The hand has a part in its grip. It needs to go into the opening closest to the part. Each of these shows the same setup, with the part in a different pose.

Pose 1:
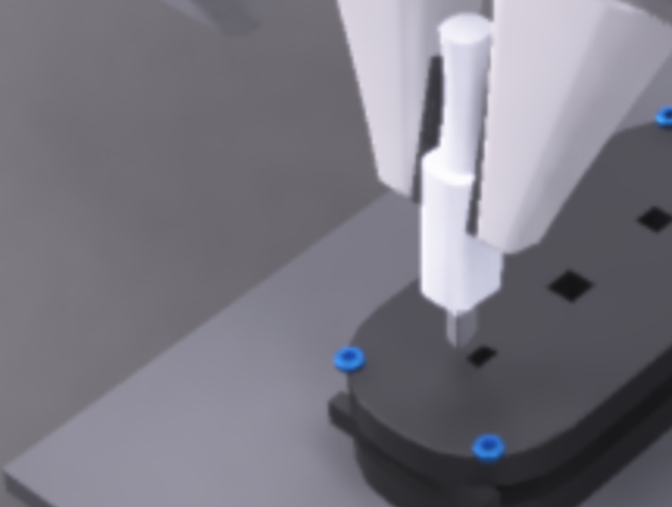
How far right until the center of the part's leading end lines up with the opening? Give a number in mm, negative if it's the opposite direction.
3.0

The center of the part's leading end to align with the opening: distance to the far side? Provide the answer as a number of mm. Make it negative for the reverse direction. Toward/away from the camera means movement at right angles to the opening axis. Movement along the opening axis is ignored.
-1.0

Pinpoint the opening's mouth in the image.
(481,355)

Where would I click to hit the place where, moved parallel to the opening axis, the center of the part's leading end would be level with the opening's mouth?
(460,352)

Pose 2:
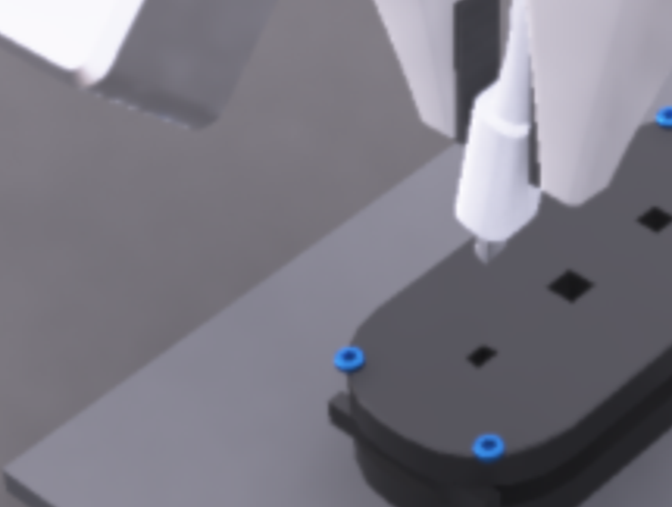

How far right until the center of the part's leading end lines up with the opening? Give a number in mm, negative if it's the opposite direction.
-1.7

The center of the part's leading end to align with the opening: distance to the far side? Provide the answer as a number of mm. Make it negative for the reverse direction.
2.2

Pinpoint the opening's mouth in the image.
(481,355)

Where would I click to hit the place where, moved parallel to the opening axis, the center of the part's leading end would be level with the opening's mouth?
(493,365)

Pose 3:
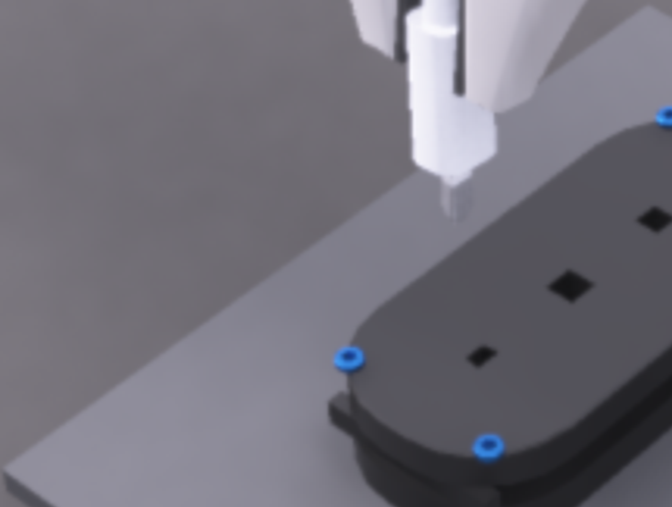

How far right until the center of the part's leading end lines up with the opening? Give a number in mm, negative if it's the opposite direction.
2.0

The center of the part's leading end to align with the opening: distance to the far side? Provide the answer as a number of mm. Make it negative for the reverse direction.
-2.0

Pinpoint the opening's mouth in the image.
(481,355)

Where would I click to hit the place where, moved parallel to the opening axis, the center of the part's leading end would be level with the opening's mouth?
(467,347)

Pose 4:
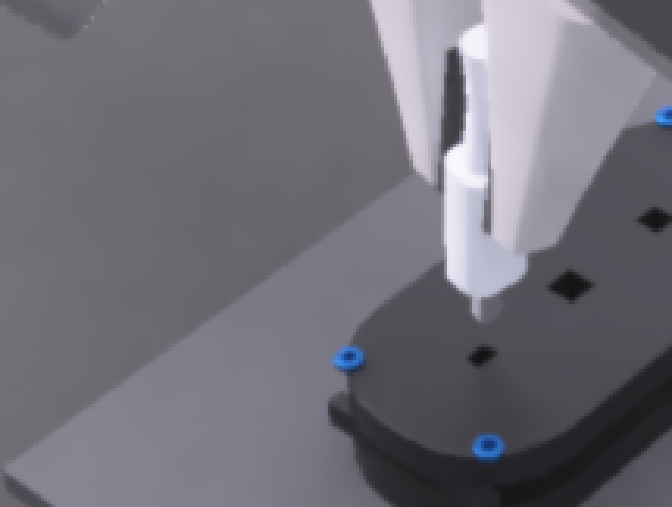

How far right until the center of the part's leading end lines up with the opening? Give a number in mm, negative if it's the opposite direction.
-1.1

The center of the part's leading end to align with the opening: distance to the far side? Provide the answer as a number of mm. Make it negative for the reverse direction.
-2.7

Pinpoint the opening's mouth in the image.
(481,355)

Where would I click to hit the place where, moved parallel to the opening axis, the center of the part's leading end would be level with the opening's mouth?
(487,342)

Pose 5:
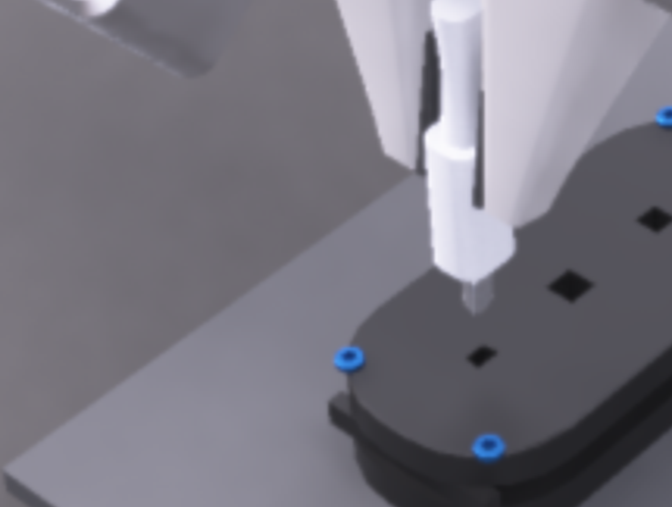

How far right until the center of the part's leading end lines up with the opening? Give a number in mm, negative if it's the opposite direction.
0.0

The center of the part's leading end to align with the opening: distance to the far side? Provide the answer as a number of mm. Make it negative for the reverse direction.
0.0

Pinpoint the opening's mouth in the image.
(481,355)

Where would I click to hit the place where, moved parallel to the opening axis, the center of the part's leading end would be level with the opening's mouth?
(481,355)

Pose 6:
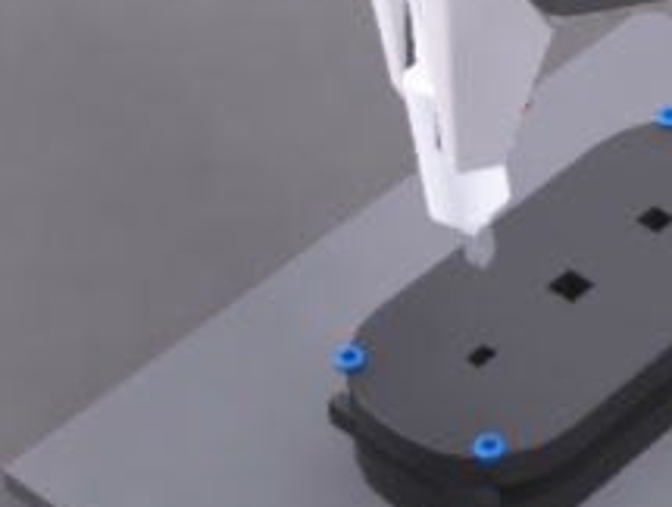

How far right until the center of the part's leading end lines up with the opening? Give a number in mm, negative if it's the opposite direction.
-1.0

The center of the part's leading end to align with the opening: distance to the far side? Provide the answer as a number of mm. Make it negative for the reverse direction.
-0.5

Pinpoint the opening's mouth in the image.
(481,355)

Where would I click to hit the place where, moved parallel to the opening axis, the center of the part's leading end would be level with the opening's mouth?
(488,353)

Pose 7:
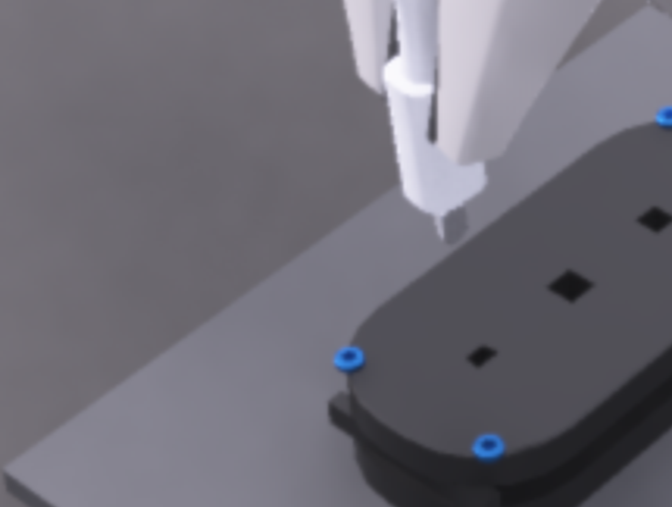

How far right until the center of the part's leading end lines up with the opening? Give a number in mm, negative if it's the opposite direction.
2.8

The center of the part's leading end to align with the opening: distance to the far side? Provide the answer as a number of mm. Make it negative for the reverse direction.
-2.7

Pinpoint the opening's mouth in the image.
(481,355)

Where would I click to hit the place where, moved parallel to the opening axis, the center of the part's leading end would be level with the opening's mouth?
(461,344)

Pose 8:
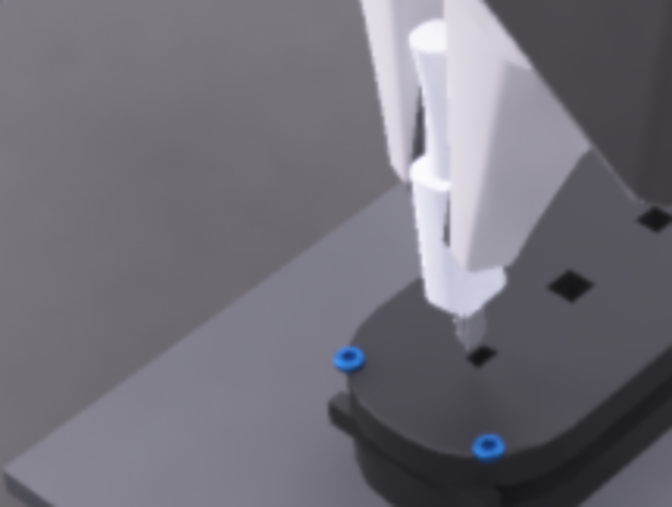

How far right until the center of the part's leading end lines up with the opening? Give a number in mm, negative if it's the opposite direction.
1.2

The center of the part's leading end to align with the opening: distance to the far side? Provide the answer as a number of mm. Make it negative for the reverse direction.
1.2

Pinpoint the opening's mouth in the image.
(481,355)

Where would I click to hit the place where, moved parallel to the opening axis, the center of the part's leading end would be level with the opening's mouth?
(473,362)
